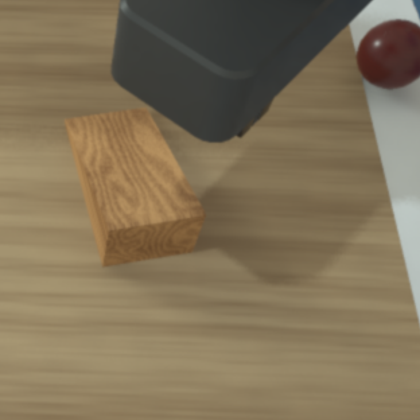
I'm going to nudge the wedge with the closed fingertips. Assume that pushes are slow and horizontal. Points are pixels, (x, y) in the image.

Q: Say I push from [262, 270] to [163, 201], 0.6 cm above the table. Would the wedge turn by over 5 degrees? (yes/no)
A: no
